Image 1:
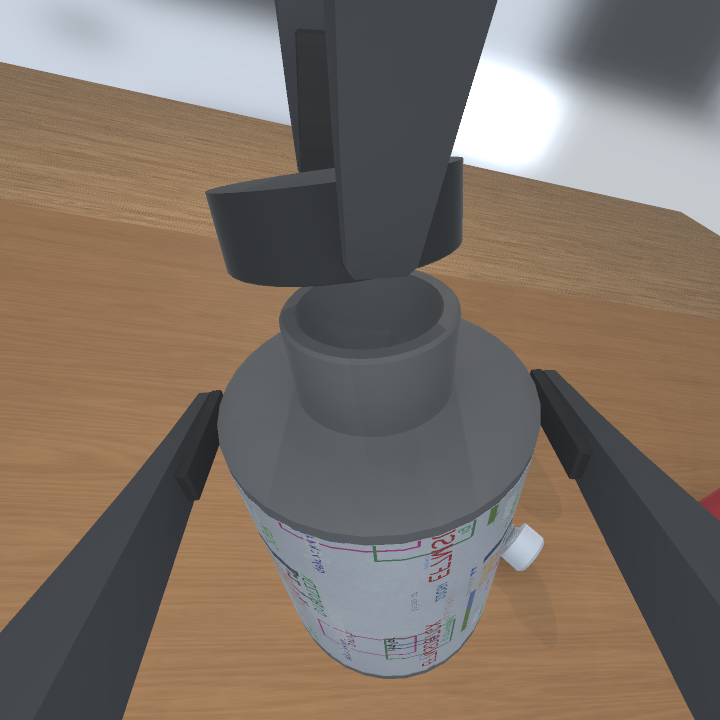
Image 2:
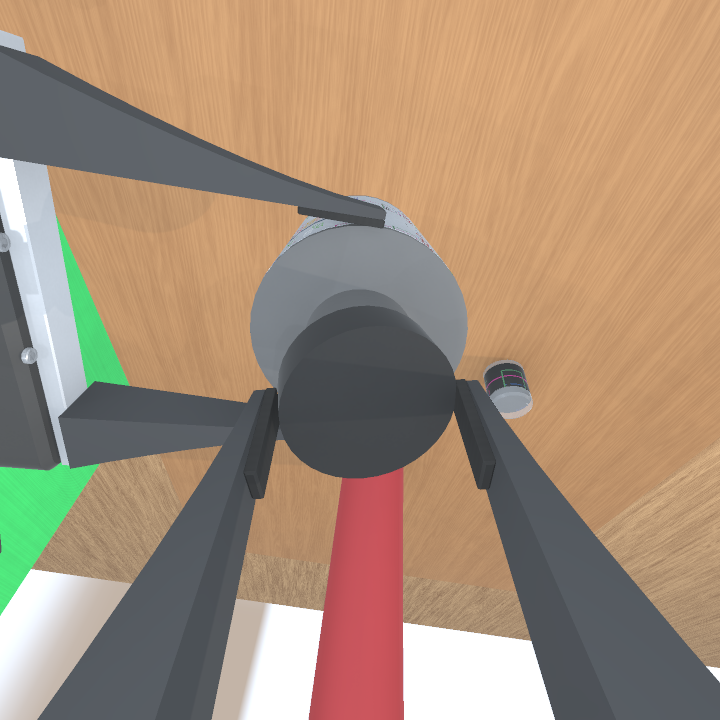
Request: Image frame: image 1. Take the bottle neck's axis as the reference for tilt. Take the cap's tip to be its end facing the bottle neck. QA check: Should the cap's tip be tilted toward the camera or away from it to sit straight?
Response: The tip should be tilted 10° away from the camera.
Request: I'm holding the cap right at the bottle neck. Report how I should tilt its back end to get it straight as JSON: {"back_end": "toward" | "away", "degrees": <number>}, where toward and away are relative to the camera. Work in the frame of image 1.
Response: {"back_end": "toward", "degrees": 10}
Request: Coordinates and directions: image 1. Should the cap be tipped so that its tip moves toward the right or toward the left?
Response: Its tip should move toward the left.
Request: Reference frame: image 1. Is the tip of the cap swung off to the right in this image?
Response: Yes.
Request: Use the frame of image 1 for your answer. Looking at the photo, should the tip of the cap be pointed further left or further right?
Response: It should be pointed further left.
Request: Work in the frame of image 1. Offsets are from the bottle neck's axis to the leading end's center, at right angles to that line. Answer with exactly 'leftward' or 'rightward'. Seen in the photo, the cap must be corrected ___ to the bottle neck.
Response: rightward
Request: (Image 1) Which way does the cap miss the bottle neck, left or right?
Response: left
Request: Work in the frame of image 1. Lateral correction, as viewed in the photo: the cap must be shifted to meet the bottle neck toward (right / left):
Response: Right
